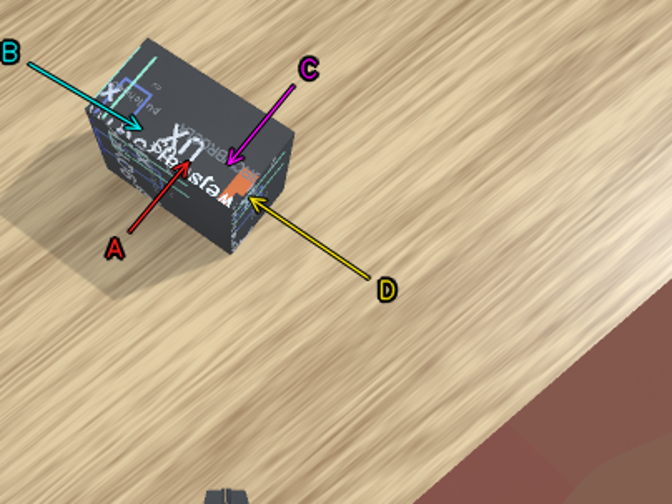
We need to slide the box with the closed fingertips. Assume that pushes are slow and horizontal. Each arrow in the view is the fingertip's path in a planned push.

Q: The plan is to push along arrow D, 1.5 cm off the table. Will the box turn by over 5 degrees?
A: No
